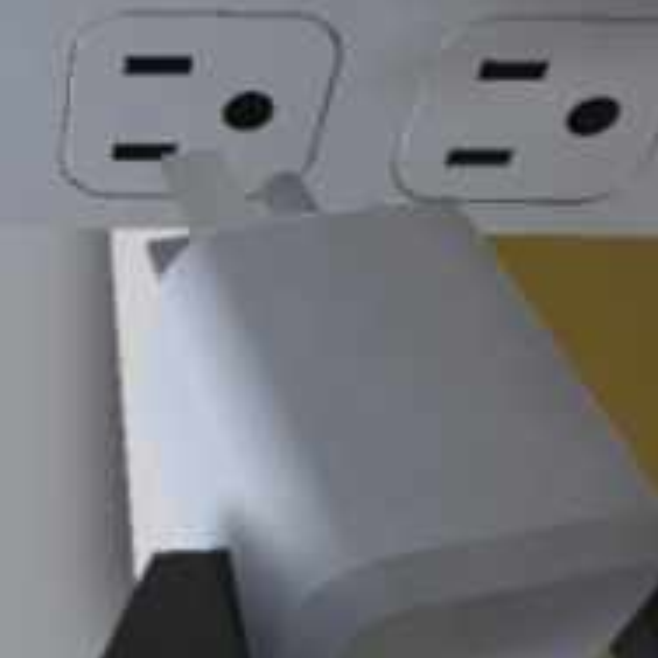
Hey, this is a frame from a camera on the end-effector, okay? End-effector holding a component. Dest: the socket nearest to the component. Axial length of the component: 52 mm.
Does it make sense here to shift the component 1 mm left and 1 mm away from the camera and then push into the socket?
No. That move goes the wrong way. Swing the component's rear end 10° left and 6° toward the camera, pivoting on its tip. Shift the component 1 mm left and 1 mm toward the camera. Then slide it straight in.
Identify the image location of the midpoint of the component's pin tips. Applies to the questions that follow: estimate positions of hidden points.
[226, 191]
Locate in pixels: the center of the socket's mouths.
[196, 110]
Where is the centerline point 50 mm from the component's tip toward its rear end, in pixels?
[451, 640]
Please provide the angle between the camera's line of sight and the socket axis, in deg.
40°
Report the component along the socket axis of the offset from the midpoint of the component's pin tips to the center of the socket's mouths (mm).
13 mm
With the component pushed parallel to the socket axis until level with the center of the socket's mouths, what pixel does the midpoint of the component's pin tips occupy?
[208, 116]
